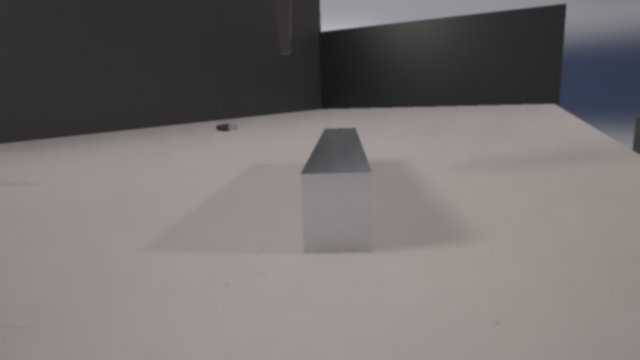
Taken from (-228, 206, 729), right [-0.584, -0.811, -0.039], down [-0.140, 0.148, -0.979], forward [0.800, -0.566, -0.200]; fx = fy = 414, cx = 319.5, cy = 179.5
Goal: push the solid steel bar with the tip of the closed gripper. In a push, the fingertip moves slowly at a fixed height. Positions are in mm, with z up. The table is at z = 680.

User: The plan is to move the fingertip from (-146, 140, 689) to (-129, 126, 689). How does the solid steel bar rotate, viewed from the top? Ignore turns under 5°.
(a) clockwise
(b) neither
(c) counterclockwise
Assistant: b
